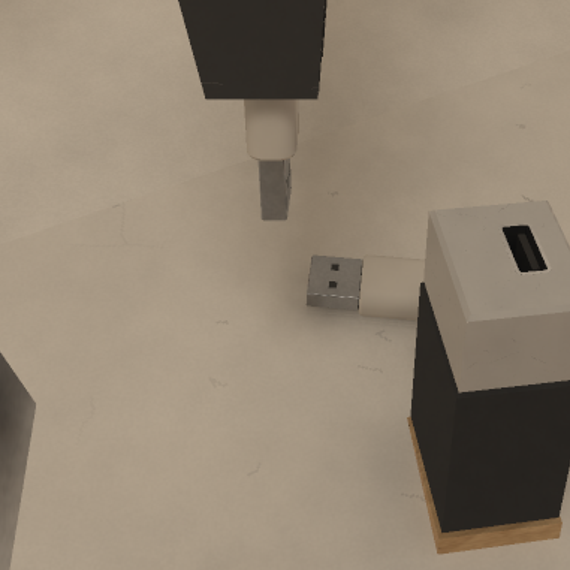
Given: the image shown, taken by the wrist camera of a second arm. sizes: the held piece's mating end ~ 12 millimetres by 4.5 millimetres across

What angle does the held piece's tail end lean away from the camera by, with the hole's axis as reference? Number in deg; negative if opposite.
9

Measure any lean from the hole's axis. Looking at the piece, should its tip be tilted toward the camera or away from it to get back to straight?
away

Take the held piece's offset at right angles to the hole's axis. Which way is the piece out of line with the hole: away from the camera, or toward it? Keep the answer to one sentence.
It is out of line away from the camera.

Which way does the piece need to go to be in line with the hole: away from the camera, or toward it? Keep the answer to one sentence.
It needs to go toward the camera.

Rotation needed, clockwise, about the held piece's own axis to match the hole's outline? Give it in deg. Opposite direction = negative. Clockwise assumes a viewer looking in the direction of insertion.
-10

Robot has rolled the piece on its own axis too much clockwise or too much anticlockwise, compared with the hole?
clockwise

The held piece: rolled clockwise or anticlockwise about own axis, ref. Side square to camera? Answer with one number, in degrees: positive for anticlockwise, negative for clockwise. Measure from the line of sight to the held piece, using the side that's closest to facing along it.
-5

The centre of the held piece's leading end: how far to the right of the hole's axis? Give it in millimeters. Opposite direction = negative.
-44

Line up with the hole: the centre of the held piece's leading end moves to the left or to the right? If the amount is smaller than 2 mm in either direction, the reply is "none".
right
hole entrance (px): (524, 248)
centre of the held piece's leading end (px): (276, 204)
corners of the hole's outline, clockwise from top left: (501, 227), (528, 224), (548, 270), (519, 272)
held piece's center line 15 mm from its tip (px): (273, 127)
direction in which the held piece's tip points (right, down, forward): [-0.01, 0.86, 0.51]
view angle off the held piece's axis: 62 degrees
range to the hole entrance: 20.8 cm
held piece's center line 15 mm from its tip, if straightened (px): (274, 134)
